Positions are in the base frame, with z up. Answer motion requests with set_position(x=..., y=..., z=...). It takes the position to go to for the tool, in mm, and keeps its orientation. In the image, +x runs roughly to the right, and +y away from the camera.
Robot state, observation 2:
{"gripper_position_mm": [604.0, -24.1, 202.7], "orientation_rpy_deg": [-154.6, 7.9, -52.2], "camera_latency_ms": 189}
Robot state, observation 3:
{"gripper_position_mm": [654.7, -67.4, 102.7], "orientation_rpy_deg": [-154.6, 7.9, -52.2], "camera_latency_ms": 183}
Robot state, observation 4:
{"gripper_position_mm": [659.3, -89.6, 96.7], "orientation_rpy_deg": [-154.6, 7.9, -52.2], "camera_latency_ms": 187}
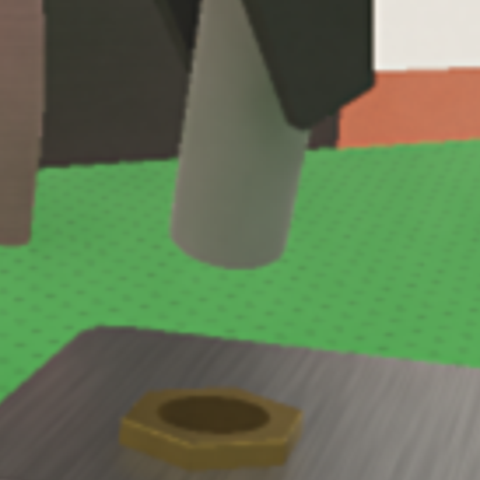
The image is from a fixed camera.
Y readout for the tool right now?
-89.6 mm
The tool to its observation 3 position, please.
set_position(x=654.7, y=-67.4, z=102.7)
